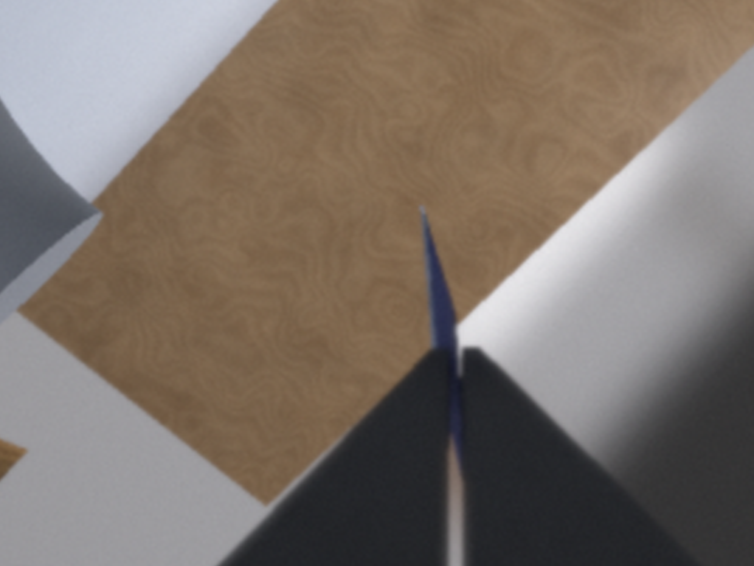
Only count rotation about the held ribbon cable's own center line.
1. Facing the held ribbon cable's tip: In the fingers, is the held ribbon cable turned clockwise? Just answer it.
Yes
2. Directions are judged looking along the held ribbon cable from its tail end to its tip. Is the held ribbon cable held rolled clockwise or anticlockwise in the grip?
Anticlockwise
